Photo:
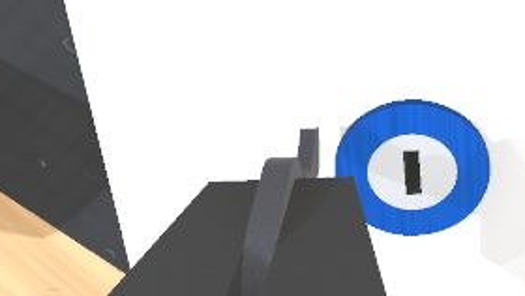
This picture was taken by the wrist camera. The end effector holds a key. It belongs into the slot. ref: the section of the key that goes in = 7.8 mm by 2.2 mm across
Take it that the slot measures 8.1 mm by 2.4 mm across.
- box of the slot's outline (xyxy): [402, 150, 421, 194]
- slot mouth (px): x=412, y=172
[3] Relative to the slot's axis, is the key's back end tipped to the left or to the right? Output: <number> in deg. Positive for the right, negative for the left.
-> 0.0
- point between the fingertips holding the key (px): x=290, y=237
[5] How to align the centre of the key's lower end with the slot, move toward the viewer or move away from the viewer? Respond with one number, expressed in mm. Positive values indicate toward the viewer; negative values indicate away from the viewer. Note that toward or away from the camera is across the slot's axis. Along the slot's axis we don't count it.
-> -7.1
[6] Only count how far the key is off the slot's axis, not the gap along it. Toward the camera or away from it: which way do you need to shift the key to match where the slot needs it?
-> Away
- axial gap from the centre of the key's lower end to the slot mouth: 3.0 mm
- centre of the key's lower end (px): x=311, y=134
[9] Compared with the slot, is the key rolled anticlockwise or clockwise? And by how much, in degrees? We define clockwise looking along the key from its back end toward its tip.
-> 1.3° clockwise
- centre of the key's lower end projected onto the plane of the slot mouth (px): x=313, y=124
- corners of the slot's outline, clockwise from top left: x=402, y=150, x=418, y=150, x=421, y=193, x=406, y=194
